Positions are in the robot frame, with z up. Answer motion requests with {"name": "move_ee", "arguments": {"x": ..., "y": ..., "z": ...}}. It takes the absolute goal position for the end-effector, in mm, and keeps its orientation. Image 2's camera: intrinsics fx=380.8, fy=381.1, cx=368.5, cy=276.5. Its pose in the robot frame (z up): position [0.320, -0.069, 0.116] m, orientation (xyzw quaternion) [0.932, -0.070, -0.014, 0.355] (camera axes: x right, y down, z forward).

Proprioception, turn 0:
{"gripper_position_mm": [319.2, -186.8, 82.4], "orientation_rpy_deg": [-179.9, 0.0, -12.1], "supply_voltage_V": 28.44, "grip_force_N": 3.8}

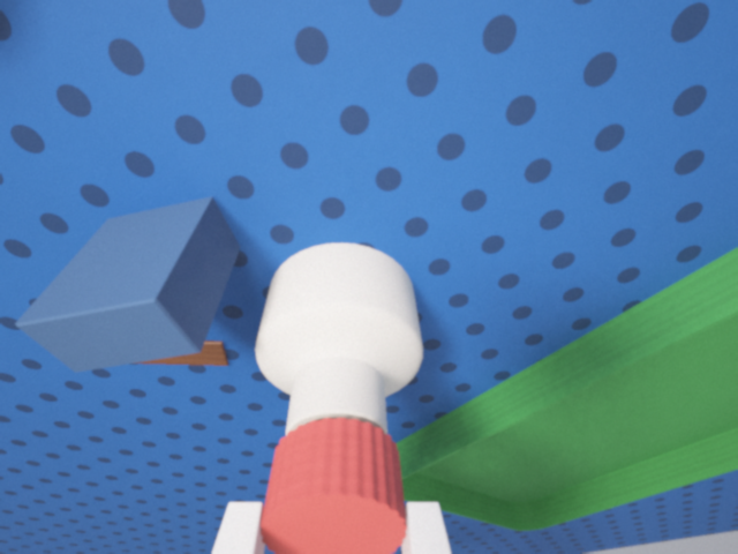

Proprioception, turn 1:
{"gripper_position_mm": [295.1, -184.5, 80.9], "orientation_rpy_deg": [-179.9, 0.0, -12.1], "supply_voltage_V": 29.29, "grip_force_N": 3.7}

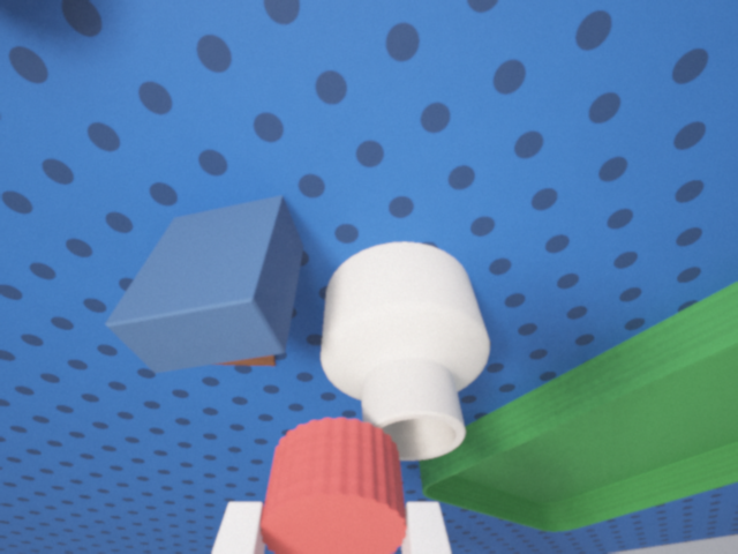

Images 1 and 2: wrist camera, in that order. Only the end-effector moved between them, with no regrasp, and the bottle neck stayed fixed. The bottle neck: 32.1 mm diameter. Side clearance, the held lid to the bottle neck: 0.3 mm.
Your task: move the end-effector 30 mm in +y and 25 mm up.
{"name": "move_ee", "arguments": {"x": 295.1, "y": -154.5, "z": 105.9}}

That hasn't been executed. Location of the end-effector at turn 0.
[319.2, -186.8, 82.4]
